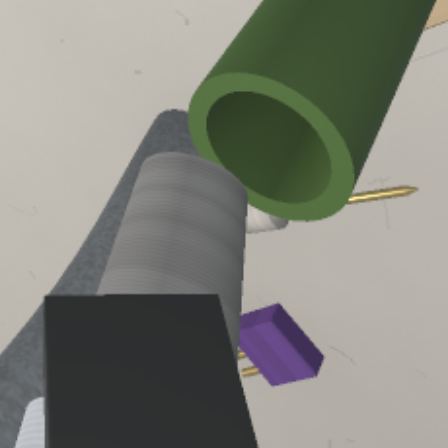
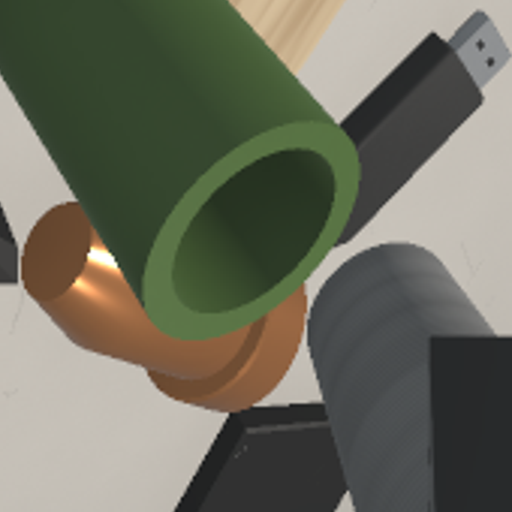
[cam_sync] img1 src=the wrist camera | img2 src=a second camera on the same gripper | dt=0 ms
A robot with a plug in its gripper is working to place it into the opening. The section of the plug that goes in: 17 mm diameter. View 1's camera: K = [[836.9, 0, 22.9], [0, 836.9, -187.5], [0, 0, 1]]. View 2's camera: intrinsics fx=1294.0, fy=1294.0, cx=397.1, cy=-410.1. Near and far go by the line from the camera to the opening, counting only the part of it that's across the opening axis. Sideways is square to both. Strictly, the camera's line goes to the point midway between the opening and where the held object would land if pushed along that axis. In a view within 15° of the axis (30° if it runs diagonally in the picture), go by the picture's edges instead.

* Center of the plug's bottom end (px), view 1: (193, 184)
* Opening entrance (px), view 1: (266, 147)
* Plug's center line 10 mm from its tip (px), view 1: (177, 262)
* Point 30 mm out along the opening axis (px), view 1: (164, 321)
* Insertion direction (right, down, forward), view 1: [0.58, -0.34, 0.74]
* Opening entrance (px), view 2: (257, 231)
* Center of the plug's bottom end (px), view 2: (380, 314)
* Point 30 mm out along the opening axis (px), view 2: (462, 507)
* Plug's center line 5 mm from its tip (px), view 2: (400, 354)
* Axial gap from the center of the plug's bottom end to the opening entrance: 12.6 mm
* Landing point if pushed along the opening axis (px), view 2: (302, 215)
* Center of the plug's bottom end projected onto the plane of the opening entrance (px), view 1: (233, 123)

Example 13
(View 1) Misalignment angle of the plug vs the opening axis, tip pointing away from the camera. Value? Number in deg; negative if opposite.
-9.4

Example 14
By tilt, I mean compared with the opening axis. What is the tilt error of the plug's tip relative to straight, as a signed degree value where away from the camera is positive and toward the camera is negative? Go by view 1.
-9.4°

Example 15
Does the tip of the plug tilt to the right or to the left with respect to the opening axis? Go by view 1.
Left

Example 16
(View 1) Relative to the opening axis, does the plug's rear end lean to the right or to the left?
Right

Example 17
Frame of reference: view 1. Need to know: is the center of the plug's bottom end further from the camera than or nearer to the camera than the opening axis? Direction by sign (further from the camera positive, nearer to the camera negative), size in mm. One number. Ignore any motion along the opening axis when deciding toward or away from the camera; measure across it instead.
0.0

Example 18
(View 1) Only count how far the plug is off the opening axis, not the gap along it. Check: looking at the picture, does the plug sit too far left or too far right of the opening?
Too far left
